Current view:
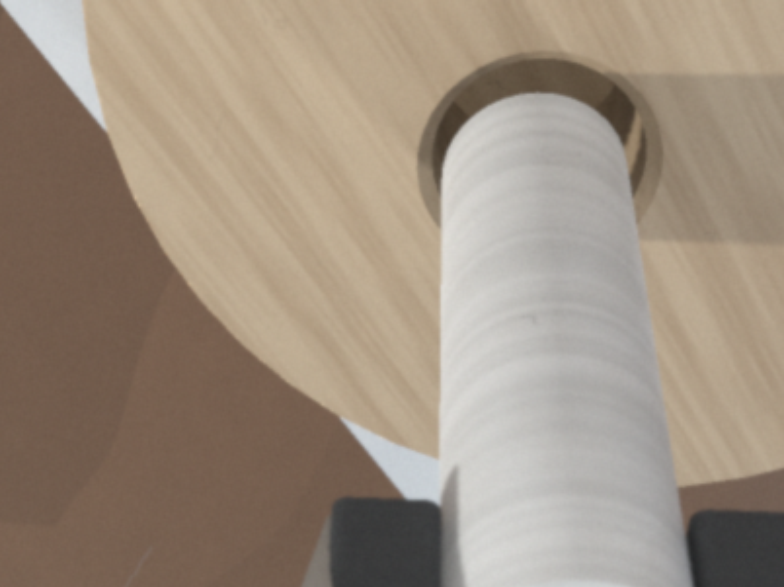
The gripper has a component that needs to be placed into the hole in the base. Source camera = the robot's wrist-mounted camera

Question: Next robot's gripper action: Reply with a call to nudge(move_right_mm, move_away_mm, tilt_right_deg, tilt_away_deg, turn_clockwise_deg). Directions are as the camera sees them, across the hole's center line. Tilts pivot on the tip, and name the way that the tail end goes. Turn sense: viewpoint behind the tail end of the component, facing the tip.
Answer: nudge(0.7, 1.2, 0, 0, 0)
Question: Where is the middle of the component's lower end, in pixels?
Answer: [534, 178]
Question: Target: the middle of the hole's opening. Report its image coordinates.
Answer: [539, 167]
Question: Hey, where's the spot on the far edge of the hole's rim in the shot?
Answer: [545, 258]
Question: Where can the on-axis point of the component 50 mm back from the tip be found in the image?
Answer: [555, 474]
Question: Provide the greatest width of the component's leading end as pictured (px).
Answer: 185 px
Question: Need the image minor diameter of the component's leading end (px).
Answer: 162 px
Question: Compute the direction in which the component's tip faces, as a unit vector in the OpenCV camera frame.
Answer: [0.02, -0.72, 0.70]
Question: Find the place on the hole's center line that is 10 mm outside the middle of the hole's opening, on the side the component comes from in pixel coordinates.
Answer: [542, 214]
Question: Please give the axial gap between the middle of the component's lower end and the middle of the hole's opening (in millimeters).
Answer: 4 mm
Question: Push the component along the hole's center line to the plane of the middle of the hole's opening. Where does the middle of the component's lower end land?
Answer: [532, 158]
